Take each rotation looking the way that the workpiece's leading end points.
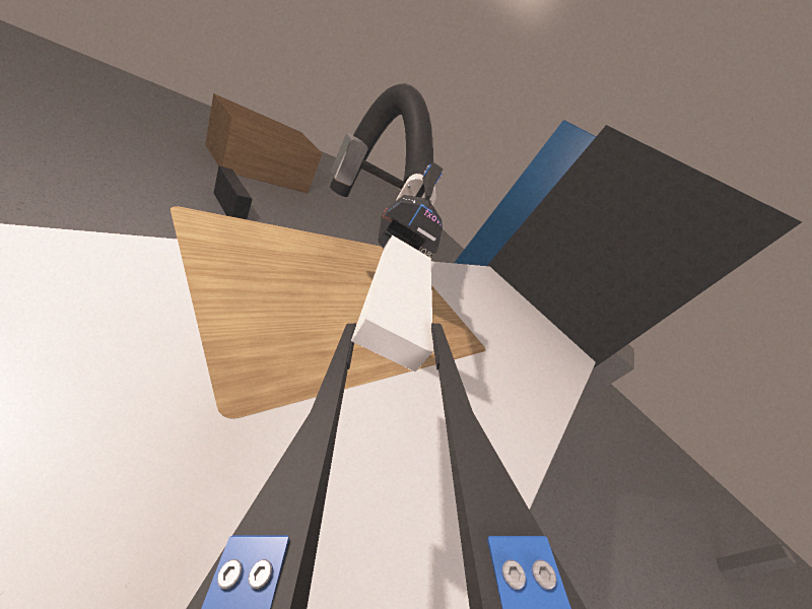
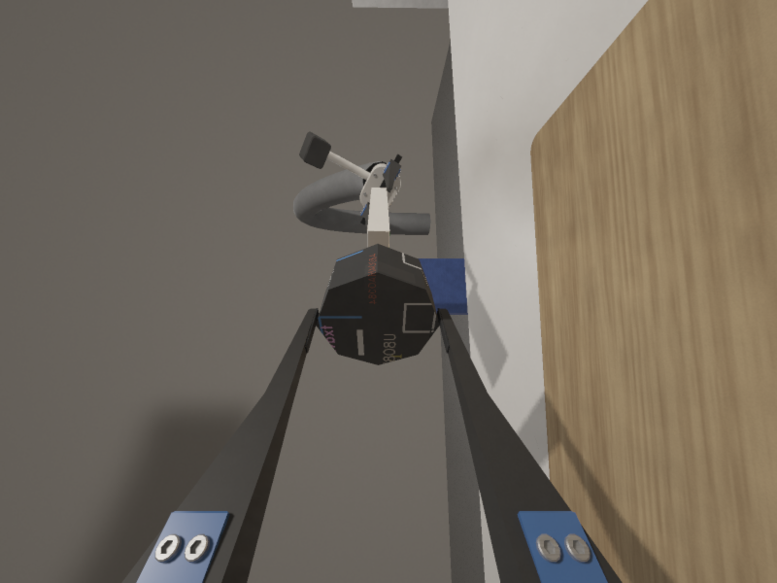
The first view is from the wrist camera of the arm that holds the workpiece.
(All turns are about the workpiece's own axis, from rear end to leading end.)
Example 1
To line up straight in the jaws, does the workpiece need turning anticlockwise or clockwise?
Anticlockwise
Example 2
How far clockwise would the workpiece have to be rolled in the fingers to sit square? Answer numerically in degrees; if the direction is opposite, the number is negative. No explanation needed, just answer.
-30
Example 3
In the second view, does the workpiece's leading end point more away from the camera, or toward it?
Toward
